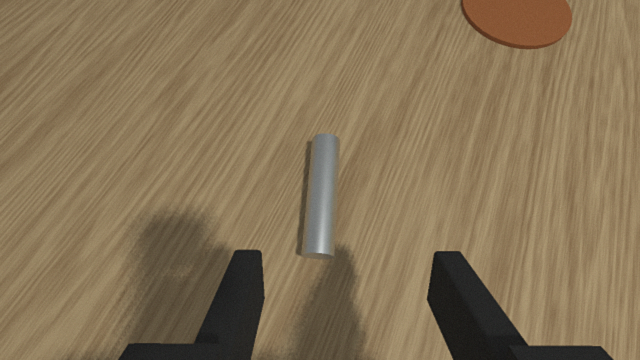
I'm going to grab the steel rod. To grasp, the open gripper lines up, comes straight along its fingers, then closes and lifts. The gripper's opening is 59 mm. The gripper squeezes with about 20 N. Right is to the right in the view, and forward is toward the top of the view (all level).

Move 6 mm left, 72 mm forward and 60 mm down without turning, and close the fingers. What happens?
It slips out of the fingers as they lift.

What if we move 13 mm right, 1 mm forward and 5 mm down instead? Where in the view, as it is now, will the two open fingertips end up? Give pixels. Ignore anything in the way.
[301, 276] and [461, 277]

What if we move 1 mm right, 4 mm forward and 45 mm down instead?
[280, 279] and [401, 280]

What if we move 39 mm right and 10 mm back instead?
[376, 308] and [548, 309]

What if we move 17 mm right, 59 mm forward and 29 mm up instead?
[311, 87] and [480, 89]
